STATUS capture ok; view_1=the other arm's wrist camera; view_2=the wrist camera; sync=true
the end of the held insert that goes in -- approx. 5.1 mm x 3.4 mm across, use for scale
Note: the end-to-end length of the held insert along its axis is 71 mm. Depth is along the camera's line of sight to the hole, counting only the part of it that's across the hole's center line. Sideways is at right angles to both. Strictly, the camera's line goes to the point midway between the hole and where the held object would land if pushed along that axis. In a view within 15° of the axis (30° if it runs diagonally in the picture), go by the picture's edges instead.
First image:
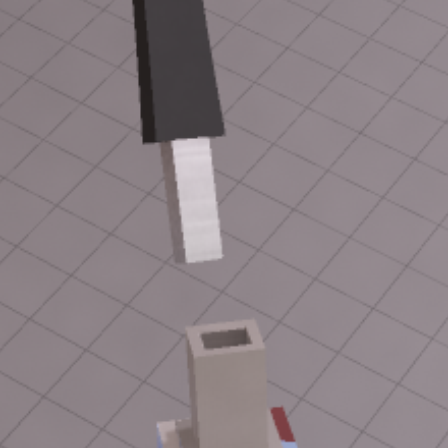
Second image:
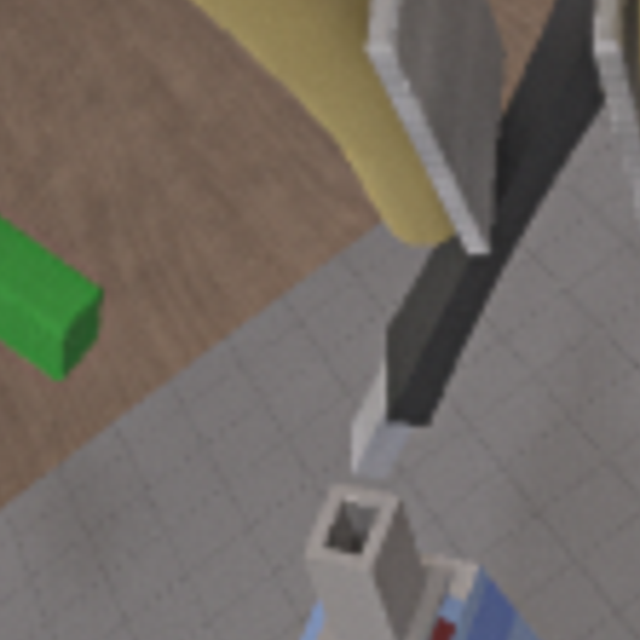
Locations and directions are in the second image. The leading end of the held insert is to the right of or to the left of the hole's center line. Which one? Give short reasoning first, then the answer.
Tip at (368, 454), hole at (351, 526)
Gap along the axis ≈ 9.7 mm
Pushed straight in, it lands at (386, 512)
Its miss has a component of 38.1 px to the right
Scale that way ≈ 9.93 px/mm
Offset = 38.1 / 9.93 = 3.8 mm
So: Right
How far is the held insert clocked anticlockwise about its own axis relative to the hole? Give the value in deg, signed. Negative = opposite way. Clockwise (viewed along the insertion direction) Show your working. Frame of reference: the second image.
Across its tip, its midline runs from (351, 452) to (385, 456)
Matched to the hole, that would run from (352, 447) to (383, 461)
So it's rolled about 21° anticlockwise
So: 21
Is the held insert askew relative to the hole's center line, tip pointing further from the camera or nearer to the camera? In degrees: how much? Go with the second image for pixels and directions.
Further, 16°
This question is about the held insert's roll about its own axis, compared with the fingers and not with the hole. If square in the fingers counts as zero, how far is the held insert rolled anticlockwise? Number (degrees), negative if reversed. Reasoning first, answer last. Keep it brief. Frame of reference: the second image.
Across its tip, its midline runs from (351, 452) to (385, 456)
Square in the fingers, that would run from (351, 450) to (384, 458)
So it's rolled about 8° anticlockwise
So: 8
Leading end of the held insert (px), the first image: (198, 261)
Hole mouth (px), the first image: (224, 337)
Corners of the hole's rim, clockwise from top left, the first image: (199, 332), (244, 326), (250, 343), (204, 348)
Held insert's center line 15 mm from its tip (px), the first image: (184, 138)
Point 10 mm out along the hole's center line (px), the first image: (221, 268)
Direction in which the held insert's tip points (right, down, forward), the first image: [0.11, 0.96, 0.24]
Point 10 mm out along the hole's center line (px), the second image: (330, 467)
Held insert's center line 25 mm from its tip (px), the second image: (437, 319)
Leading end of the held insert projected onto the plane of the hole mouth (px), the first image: (202, 327)
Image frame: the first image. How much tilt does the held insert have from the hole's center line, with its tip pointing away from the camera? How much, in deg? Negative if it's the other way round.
-26
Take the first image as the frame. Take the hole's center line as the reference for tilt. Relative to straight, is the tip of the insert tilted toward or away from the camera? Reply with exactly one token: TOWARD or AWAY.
TOWARD
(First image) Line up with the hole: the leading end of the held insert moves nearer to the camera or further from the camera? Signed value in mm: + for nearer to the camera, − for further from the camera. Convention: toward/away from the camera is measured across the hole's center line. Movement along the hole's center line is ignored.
2.6
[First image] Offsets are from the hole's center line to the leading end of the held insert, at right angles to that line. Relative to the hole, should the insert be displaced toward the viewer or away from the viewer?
Toward the viewer
